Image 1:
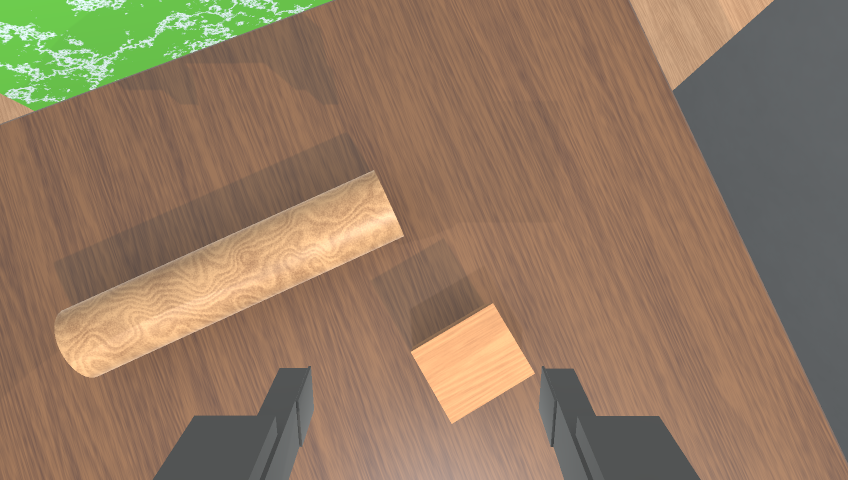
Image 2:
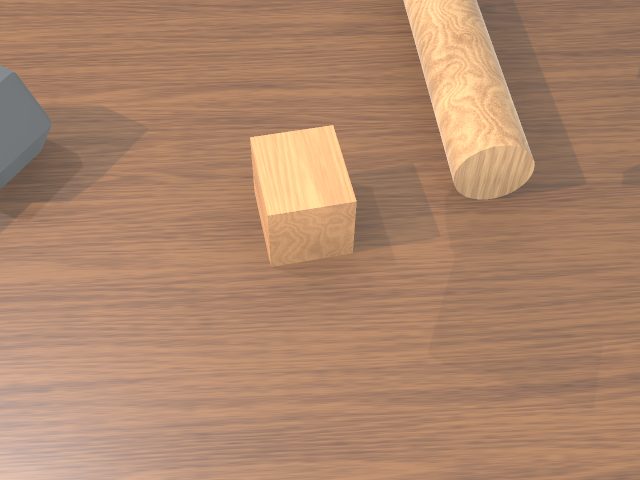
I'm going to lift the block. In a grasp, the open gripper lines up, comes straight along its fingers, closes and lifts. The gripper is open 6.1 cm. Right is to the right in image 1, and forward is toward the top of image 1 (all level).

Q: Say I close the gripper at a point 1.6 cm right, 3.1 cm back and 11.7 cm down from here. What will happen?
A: It slips out as the fingers close.
